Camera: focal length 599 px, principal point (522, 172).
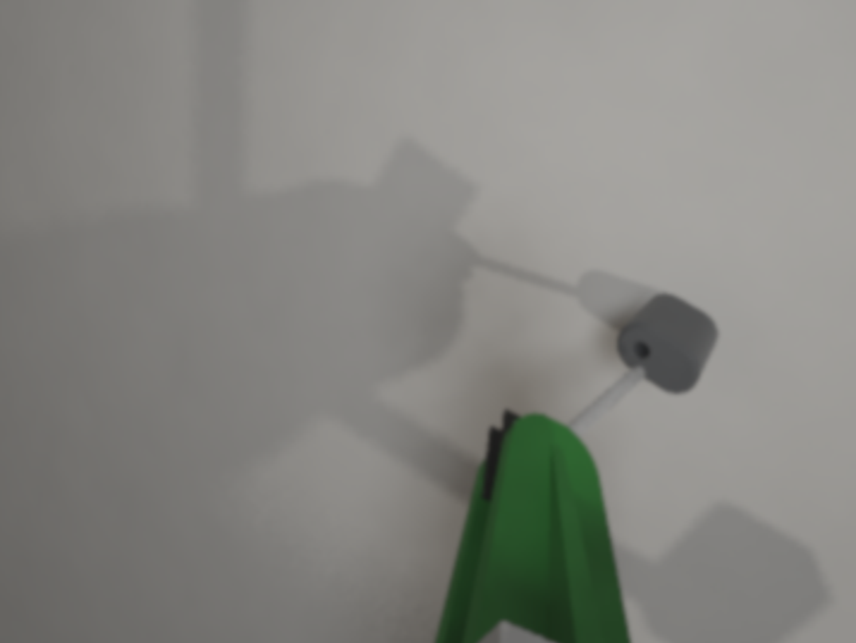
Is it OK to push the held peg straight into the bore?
Not yet. Swing the held peg's back end 6° right, pivoting on its leading end. Move the held peg 2.5 mm left and 2.4 mm up in the image. Then guide it straight in.
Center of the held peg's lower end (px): (638, 372)
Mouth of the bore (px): (640, 350)
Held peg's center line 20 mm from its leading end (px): (610, 397)
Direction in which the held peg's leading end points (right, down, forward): [0.55, -0.07, 0.83]
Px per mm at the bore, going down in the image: 3.0
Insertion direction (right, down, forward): [0.45, -0.09, 0.89]
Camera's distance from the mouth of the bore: 20.3 cm
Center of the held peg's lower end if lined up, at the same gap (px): (630, 362)
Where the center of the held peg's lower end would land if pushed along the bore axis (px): (648, 359)
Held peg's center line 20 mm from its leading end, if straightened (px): (618, 400)
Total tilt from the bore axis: 6°
